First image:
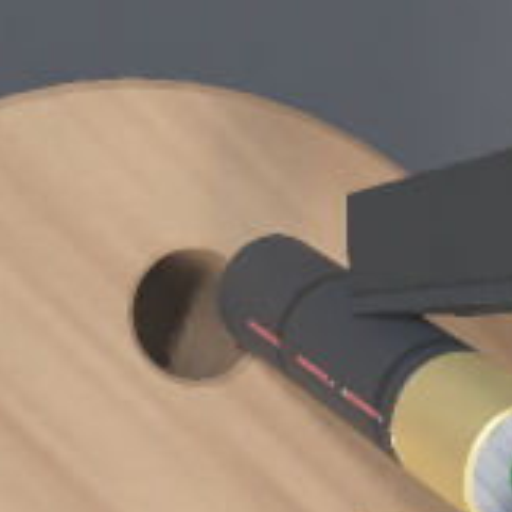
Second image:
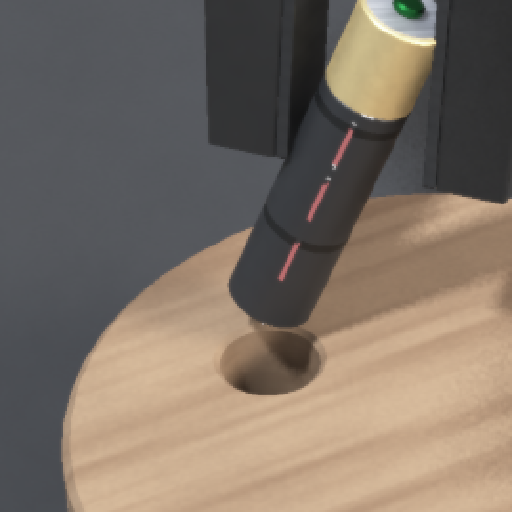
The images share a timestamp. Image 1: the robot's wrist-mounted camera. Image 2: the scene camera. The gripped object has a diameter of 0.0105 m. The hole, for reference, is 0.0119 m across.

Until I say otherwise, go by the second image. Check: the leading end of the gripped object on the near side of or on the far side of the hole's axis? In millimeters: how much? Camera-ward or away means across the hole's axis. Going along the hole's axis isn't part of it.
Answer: Far side, 5.4 mm
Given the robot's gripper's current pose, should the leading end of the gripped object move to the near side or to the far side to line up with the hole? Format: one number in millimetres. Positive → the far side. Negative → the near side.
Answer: -5.4
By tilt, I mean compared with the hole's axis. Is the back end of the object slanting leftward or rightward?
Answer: It slants rightward.
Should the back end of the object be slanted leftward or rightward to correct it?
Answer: It should be slanted leftward.
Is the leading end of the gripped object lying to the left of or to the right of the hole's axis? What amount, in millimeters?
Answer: Right, 0.3 mm
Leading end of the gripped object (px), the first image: [269, 290]
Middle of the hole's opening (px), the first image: [198, 313]
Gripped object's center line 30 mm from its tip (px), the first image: [434, 405]
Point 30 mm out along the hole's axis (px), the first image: [317, 291]
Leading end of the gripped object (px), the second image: [269, 298]
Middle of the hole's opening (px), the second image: [269, 358]
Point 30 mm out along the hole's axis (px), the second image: [260, 153]
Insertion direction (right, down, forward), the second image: [-0.02, 0.74, 0.67]
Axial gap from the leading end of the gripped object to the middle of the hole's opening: 4.6 mm
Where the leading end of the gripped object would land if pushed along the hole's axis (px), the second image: [270, 328]
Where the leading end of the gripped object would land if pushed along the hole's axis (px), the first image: [252, 293]
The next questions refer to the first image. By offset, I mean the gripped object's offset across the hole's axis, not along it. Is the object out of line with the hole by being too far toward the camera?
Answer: No
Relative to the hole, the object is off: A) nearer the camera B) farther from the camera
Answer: B
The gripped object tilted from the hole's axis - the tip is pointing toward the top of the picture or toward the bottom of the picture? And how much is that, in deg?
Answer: Up, 21.5°
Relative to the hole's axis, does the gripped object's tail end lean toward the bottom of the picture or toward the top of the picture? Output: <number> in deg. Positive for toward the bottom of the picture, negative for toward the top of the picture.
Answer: 21.5
